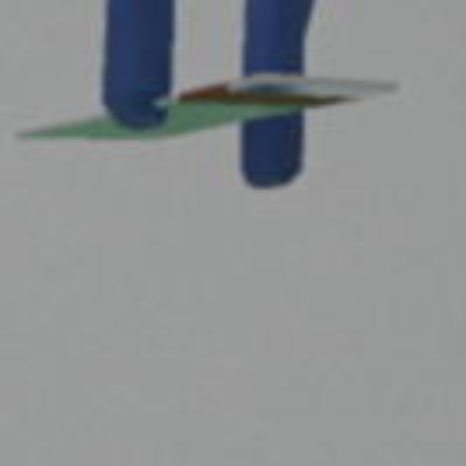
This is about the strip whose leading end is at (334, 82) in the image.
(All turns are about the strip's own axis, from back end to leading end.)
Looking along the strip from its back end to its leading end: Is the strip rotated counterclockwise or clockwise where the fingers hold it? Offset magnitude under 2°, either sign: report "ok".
clockwise
